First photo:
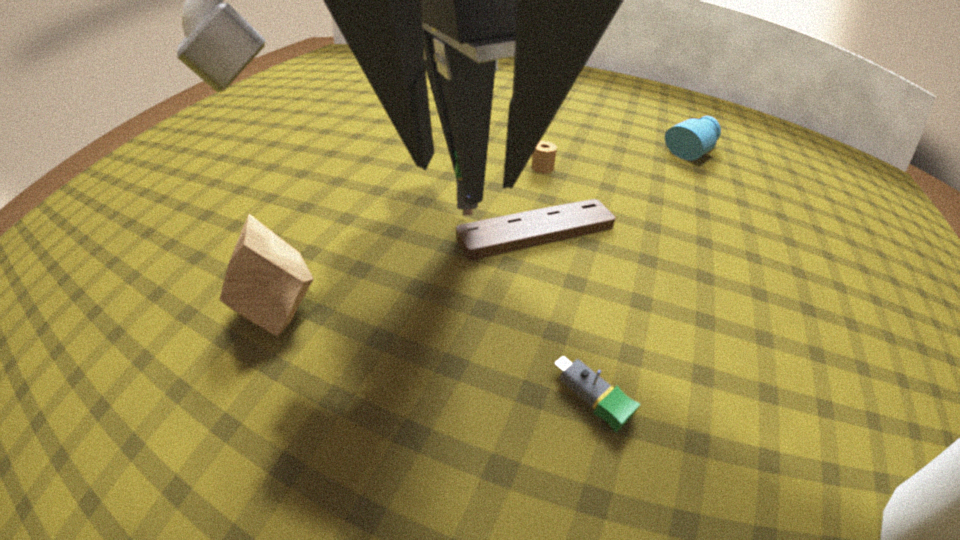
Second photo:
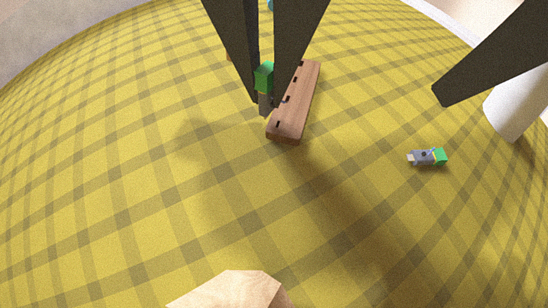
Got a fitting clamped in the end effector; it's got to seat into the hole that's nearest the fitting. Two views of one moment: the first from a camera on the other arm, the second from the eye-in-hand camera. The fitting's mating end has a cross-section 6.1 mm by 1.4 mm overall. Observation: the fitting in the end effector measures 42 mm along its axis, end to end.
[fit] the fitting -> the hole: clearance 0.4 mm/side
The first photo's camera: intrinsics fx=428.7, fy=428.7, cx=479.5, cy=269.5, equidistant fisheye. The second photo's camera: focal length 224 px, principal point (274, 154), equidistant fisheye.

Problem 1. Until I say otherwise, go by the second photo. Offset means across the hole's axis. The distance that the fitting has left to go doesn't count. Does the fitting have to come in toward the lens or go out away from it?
in
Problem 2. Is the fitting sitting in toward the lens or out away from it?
out
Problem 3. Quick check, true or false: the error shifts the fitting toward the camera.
False
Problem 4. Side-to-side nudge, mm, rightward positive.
8.1 mm
